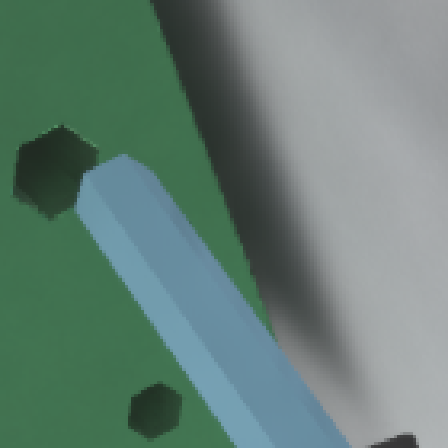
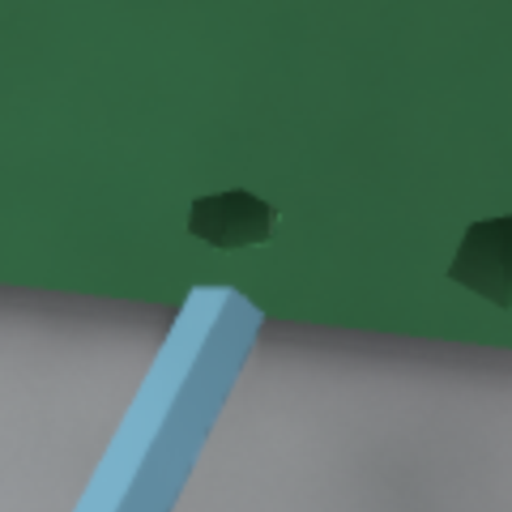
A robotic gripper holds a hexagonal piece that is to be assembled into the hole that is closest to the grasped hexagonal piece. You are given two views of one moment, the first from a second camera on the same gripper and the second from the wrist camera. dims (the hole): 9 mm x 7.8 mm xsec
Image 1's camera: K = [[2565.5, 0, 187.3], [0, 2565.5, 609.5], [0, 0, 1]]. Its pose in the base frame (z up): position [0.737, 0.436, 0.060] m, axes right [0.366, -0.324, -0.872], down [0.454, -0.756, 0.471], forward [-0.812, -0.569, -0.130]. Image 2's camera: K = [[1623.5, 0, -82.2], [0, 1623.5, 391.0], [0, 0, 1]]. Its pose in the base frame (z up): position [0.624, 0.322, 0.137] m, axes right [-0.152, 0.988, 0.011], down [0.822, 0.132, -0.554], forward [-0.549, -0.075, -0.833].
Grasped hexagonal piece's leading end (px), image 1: [111, 187]
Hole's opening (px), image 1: [56, 172]
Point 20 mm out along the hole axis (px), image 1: [132, 247]
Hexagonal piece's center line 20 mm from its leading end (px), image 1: [208, 326]
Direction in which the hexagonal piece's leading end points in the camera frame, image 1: [-0.43, -0.68, 0.59]
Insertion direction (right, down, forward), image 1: [-0.37, -0.45, 0.81]
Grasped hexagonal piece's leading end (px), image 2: [226, 311]
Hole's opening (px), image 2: [232, 222]
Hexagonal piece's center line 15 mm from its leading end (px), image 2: [164, 432]
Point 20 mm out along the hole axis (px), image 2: [221, 400]
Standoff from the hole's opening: 8.5 mm
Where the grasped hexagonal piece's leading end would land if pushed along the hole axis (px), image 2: [230, 239]
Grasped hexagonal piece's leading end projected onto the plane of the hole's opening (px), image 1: [79, 157]
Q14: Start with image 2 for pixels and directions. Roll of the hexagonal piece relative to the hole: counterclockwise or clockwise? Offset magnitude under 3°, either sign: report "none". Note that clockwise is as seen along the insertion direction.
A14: none
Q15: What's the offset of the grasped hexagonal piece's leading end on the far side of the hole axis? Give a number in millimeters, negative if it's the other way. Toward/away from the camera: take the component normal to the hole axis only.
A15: +2.5
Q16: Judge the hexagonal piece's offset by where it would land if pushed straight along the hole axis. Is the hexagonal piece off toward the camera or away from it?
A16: away
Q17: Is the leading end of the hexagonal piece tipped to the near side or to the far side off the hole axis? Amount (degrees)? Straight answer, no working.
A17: 4° to the far side
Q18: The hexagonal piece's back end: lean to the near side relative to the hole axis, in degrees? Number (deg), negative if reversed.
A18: +4
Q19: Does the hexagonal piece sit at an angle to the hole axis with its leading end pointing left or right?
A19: Right
